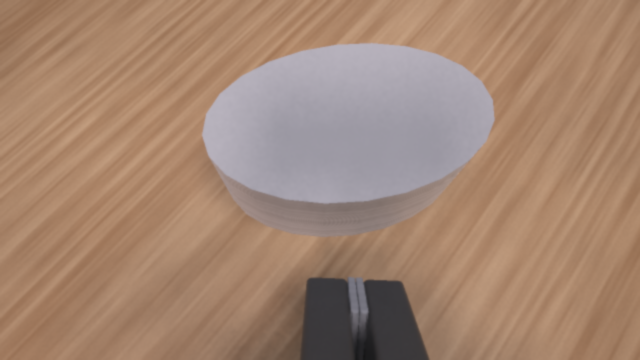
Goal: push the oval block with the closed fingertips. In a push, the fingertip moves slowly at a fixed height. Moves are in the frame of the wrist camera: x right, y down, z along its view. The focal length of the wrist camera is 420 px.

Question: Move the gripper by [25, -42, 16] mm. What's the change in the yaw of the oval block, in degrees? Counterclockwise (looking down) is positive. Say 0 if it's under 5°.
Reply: 27

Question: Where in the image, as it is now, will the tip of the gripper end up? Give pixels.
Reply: [430, 164]
